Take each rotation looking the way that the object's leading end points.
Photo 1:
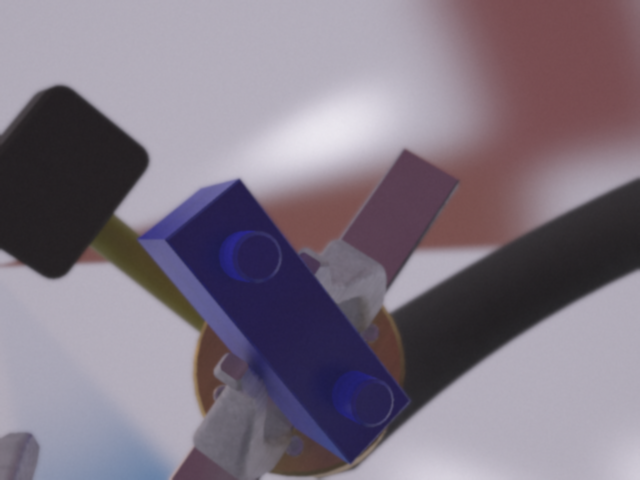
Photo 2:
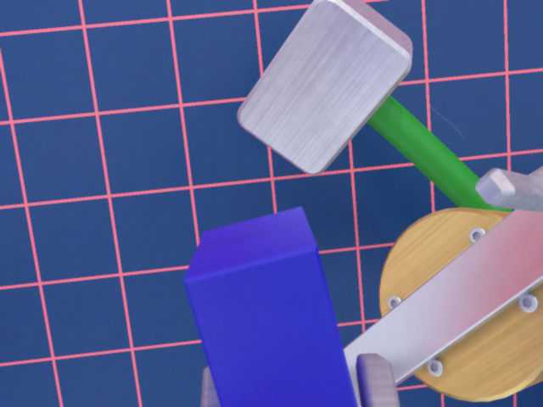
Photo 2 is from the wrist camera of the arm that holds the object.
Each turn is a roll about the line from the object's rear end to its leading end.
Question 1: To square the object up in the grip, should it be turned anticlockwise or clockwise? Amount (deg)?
13° clockwise
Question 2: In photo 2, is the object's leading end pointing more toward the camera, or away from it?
away
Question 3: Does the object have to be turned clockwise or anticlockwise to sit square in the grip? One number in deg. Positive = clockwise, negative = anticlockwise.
13
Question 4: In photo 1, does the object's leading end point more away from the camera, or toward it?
toward
